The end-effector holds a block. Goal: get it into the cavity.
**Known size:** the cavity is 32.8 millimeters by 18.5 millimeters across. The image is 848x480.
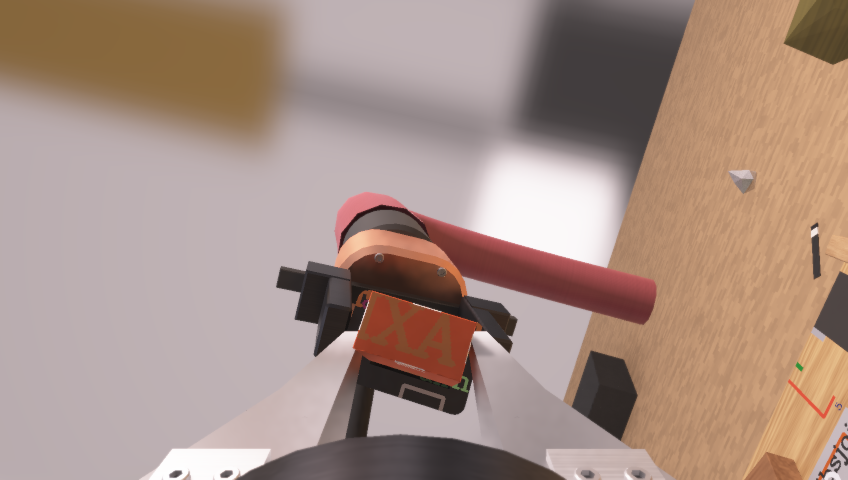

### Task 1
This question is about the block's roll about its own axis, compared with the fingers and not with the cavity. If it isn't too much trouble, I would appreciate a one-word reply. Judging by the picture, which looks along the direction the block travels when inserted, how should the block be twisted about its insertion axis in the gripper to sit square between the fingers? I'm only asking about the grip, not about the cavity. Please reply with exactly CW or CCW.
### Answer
CCW
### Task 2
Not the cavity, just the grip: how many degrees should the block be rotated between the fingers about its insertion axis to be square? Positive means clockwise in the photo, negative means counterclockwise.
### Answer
-17.1°
